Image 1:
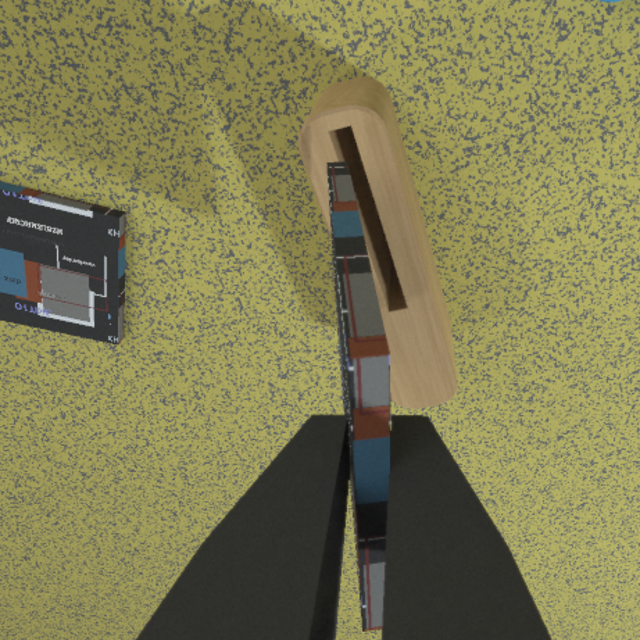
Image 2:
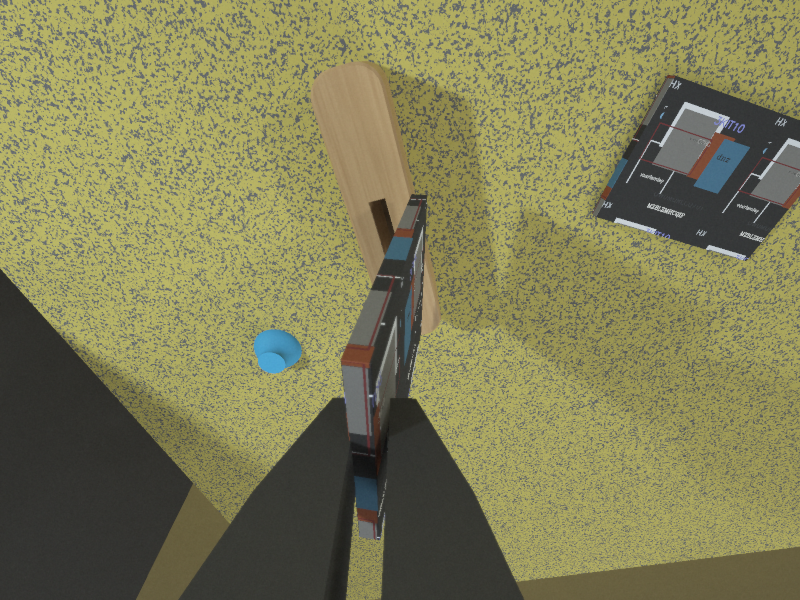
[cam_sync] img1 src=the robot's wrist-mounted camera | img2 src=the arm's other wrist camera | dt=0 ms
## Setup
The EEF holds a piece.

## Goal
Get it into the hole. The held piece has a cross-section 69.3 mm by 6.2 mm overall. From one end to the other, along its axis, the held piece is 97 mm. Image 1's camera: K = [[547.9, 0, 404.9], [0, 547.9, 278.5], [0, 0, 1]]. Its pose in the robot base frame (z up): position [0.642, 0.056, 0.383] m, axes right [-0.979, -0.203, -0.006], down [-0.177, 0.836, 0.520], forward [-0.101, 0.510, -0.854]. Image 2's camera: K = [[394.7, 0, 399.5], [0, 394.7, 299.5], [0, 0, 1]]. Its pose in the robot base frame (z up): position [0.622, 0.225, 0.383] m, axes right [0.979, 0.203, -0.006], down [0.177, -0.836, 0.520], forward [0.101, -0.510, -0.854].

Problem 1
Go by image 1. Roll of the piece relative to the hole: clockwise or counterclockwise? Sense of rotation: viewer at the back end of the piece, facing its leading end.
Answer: Clockwise
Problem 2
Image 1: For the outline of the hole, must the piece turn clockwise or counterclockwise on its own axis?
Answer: Counterclockwise
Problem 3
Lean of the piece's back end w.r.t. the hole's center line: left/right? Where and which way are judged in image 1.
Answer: Right
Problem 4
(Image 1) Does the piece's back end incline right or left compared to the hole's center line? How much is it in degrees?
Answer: 9° right
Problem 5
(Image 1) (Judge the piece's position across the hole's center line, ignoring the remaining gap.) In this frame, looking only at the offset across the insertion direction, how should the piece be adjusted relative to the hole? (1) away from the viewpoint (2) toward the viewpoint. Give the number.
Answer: 2
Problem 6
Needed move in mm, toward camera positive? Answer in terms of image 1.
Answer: 8 mm
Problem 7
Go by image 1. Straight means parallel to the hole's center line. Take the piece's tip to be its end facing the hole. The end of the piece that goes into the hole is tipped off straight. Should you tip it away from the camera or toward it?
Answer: toward
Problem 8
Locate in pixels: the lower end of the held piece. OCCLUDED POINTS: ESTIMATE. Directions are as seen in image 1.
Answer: [342, 265]
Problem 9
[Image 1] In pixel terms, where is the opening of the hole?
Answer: [371, 227]
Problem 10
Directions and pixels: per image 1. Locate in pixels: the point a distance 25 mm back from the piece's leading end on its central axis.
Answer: [347, 304]
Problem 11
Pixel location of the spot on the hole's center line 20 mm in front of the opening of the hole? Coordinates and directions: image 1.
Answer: [367, 256]
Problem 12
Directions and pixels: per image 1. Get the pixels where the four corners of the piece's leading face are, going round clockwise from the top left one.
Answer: [326, 162], [347, 161], [356, 350], [338, 352]
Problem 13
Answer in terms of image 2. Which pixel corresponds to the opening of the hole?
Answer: [397, 270]
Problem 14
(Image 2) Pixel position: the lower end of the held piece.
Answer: [416, 271]
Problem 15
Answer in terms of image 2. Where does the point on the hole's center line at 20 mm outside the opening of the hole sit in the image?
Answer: [396, 291]
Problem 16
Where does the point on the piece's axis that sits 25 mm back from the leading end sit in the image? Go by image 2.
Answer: [408, 302]
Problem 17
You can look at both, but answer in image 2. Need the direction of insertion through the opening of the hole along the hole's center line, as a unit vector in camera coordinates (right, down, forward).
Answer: [0.01, -0.52, 0.85]
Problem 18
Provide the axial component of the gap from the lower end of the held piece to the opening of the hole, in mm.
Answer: 14
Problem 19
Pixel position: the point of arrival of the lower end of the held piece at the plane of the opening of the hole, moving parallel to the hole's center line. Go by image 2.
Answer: [416, 257]
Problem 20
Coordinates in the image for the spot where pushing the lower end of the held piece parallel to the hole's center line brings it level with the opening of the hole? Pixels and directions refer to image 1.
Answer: [346, 245]
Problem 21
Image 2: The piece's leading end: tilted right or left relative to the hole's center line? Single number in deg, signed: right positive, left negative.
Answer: 9
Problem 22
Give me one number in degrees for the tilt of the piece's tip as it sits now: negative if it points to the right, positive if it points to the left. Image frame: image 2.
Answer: -9°
